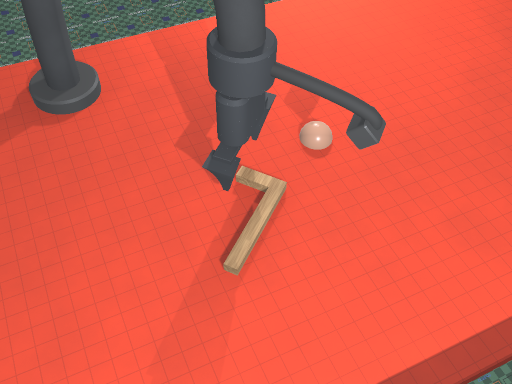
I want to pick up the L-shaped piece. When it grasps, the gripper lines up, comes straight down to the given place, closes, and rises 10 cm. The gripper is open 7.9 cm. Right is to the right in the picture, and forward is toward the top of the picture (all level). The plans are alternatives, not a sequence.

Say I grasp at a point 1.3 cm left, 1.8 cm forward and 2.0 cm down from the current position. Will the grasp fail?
Yes

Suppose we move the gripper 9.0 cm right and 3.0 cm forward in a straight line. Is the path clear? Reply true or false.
true

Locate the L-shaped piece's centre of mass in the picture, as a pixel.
(256, 212)

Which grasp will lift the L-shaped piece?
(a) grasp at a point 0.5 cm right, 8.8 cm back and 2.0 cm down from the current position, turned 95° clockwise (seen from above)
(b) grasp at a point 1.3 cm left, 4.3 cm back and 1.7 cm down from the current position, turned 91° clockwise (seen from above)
(a)

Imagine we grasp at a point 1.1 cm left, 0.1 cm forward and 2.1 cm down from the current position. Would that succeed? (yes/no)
no

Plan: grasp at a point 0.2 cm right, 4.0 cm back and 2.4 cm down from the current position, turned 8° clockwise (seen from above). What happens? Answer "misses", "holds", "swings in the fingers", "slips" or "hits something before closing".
hits something before closing

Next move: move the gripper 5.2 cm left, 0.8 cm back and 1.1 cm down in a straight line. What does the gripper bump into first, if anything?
Nothing
